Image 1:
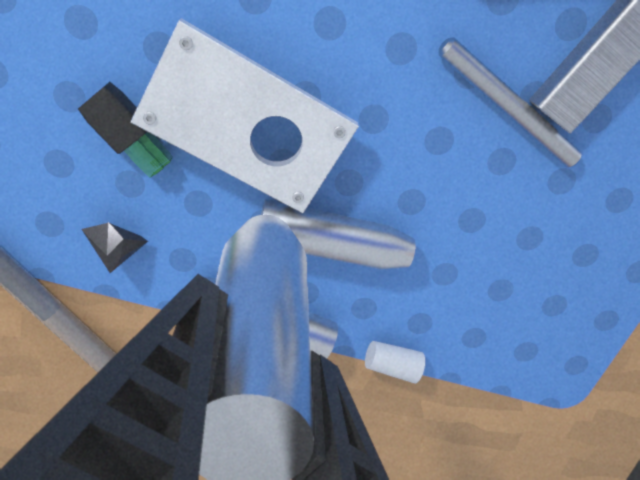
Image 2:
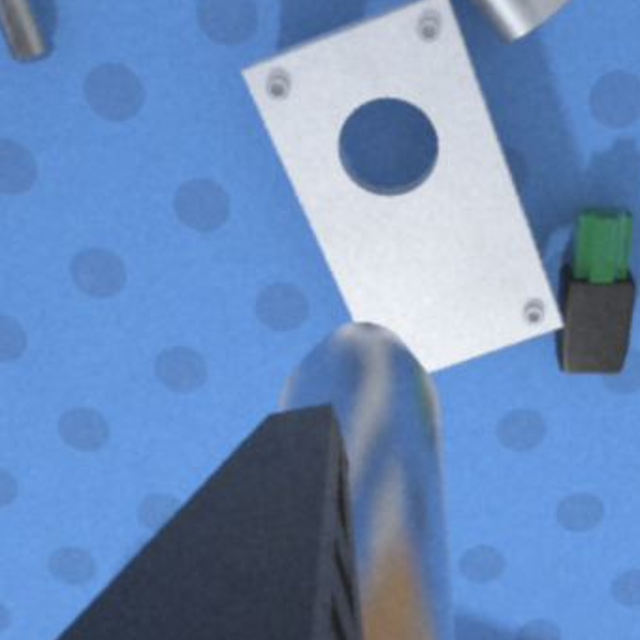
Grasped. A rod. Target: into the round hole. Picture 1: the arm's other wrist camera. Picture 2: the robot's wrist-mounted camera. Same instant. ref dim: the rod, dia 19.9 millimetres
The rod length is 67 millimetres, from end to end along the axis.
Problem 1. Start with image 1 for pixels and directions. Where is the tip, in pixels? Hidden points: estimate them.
(266, 238)
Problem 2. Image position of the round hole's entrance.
(276, 141)
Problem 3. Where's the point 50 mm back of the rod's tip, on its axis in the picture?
(254, 369)
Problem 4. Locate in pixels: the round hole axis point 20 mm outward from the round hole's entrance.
(274, 159)
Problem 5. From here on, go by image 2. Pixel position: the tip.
(362, 367)
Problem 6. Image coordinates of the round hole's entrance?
(388, 147)
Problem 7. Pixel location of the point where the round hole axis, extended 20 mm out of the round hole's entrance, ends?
(387, 178)
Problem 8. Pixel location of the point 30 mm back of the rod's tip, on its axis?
(354, 493)
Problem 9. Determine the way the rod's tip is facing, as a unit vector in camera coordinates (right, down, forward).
[-0.04, -0.46, 0.88]
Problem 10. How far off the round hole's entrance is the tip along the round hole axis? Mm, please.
89.1 mm
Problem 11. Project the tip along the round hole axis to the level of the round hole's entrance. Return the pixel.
(376, 165)
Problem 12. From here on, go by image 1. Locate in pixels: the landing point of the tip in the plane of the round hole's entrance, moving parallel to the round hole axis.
(275, 130)
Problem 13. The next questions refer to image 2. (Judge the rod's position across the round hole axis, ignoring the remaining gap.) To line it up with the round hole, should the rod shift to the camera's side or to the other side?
the camera's side
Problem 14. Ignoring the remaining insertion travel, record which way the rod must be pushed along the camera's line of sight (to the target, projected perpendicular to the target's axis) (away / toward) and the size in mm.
Toward, 3.8 mm
